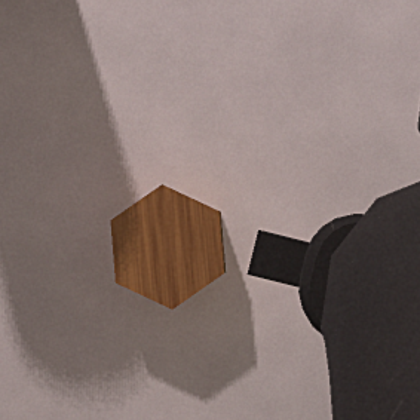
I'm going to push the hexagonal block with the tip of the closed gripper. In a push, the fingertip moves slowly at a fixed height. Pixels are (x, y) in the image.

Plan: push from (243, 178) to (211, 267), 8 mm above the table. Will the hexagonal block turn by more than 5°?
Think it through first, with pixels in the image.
In the image, it goes mostly down.
The center of mass is at (169, 246).
The push's line passes right of the center of mass.
Pushing down, right of the center of mass, turns it clockwise.
Answer: Yes.
